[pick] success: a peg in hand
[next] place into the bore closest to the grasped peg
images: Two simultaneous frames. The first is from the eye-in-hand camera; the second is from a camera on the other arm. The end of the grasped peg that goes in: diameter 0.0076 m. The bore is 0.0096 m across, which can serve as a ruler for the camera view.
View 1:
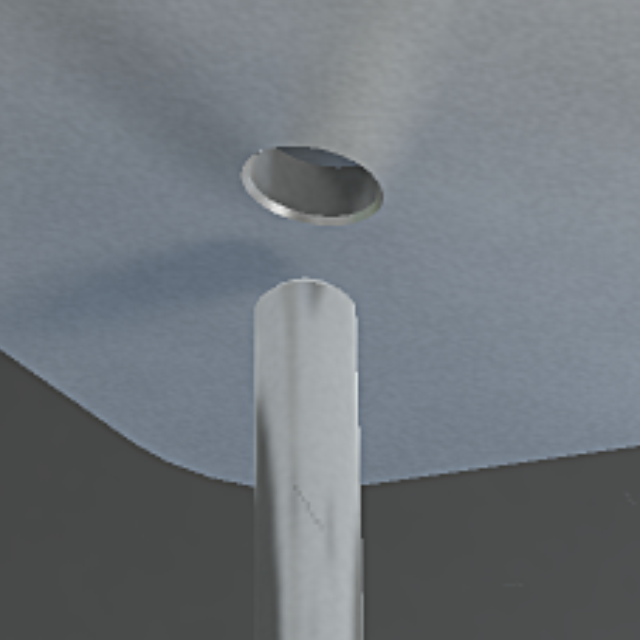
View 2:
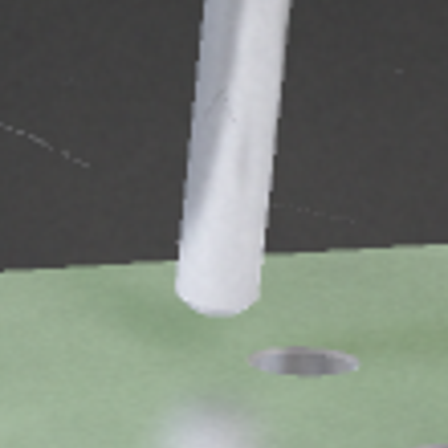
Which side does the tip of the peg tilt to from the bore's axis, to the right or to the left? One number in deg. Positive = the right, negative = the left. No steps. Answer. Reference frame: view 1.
-9

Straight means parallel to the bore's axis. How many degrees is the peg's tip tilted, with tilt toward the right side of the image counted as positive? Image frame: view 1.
-9°

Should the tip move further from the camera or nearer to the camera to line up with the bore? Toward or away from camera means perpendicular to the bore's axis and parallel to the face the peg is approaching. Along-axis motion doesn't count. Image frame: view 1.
Nearer

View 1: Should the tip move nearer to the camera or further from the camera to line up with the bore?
Nearer

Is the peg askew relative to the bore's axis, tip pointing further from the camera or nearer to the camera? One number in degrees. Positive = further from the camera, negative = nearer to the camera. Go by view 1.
7

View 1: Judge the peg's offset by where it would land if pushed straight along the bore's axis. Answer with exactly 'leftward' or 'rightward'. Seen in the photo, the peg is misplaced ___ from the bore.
rightward

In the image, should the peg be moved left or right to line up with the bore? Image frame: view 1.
Left
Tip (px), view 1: (305,298)
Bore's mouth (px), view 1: (312,186)
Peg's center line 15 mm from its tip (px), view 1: (307,466)
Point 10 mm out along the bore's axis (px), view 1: (291,305)
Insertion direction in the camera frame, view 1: [0.12, -0.93, 0.35]
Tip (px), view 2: (215,304)
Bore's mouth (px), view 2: (303,361)
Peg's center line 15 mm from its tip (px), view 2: (231,151)
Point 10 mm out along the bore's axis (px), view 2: (306,253)
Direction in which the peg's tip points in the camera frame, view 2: [-0.10, 0.95, 0.30]
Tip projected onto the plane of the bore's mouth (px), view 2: (214,354)
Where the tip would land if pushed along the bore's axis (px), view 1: (314,245)

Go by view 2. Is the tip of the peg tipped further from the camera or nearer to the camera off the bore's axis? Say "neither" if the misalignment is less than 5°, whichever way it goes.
Further

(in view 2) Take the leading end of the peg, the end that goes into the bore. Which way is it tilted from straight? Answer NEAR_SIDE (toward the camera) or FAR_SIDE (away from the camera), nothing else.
FAR_SIDE

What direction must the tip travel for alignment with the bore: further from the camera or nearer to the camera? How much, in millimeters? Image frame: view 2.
Nearer, 2 mm

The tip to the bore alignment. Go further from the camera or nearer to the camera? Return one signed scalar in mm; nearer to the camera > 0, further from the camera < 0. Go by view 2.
2
